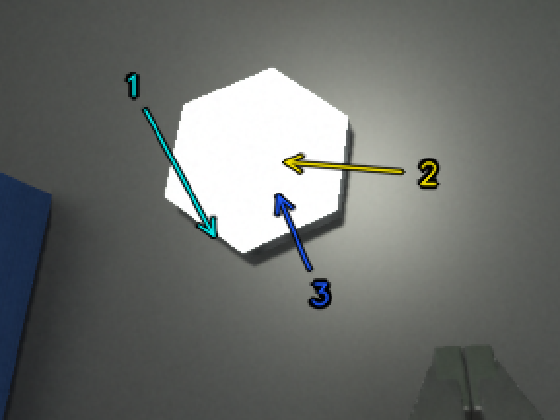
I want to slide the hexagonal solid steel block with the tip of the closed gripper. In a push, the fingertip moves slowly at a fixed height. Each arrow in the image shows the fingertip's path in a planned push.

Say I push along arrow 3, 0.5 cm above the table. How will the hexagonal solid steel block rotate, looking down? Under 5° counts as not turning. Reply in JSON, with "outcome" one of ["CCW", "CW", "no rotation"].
{"outcome": "no rotation"}
